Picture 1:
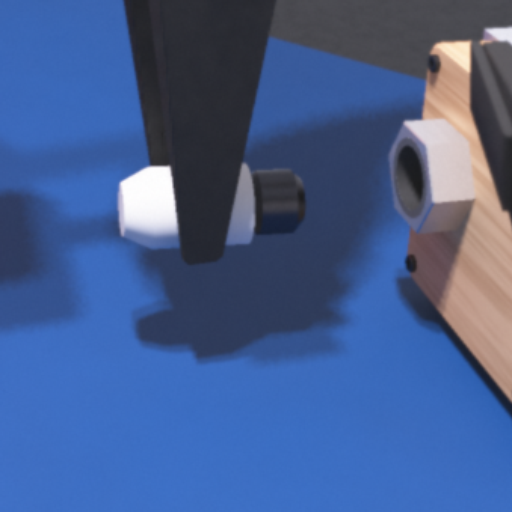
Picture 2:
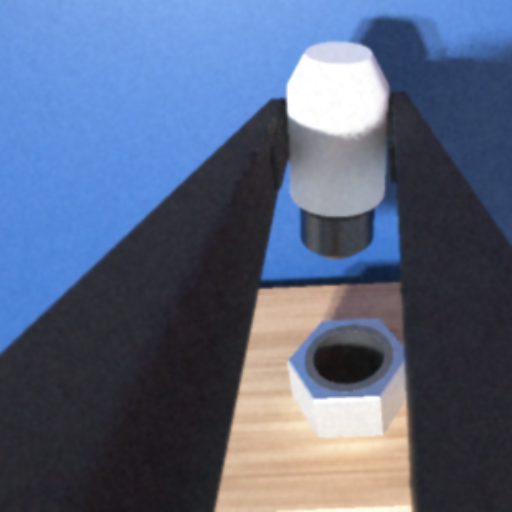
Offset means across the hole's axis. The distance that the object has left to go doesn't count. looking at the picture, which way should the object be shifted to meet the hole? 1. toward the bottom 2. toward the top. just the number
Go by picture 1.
2

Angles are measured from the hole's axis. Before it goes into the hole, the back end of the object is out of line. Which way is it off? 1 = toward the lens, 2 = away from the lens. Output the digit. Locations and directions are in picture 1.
2

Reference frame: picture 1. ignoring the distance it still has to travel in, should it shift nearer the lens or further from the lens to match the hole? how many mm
nearer the lens, 1.3 mm

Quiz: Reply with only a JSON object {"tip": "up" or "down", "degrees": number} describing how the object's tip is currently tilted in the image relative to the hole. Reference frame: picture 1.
{"tip": "down", "degrees": 2}

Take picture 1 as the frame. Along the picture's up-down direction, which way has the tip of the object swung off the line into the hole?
Downward

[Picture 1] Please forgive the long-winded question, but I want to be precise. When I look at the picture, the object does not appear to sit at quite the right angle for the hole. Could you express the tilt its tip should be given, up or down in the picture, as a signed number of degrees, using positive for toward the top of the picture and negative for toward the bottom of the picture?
+2°
